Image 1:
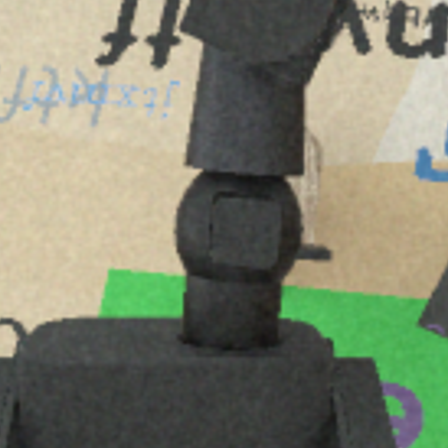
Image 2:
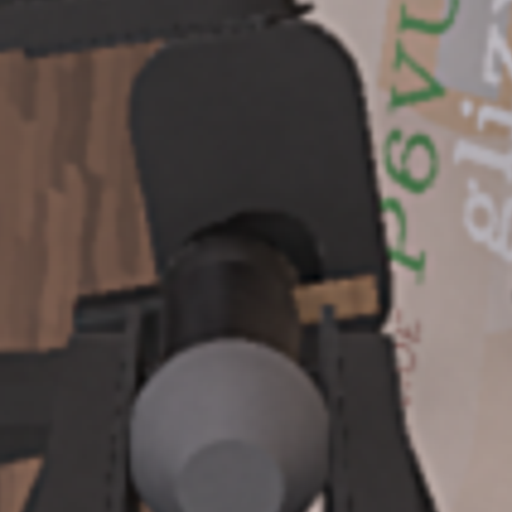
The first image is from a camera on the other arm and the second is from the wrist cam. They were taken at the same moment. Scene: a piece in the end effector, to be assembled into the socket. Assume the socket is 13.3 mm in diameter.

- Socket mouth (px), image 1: (233, 337)
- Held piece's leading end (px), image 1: (229, 339)
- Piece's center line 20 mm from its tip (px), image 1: (243, 176)
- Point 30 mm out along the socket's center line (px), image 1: (236, 96)
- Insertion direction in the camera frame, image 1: [0.00, 0.98, 0.20]
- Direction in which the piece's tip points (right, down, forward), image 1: [-0.08, 0.98, 0.19]
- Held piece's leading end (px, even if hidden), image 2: (228, 271)
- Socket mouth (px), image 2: (263, 271)
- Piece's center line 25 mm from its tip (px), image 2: (229, 344)
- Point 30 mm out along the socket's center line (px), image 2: (264, 337)
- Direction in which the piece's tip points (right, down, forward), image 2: [-0.03, -0.28, 0.96]
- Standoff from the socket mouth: 1 mm
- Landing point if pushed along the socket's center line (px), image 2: (229, 270)
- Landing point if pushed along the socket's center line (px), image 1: (228, 343)

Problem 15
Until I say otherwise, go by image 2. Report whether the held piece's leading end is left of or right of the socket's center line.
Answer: Left

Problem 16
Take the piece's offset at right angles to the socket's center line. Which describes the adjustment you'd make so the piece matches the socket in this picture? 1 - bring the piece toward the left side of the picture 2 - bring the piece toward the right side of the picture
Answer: 2

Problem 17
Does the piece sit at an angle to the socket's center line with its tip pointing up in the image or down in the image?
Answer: Up

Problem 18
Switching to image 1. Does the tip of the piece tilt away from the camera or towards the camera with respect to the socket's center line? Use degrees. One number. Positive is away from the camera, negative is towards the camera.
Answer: 0

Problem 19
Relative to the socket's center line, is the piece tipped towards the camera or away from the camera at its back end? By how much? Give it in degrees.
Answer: 0°
